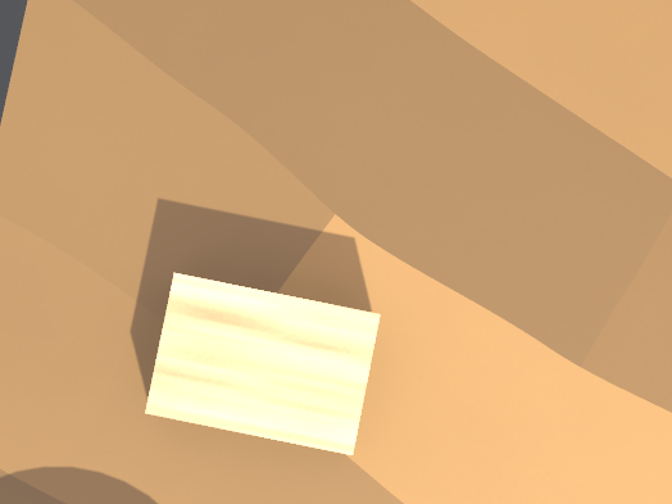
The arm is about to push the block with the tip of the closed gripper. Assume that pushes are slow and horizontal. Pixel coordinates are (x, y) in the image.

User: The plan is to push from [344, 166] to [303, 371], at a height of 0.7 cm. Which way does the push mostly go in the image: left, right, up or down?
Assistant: down

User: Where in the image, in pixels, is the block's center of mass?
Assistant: [262, 364]

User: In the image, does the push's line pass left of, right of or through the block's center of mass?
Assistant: Right of it

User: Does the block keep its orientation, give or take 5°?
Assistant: No
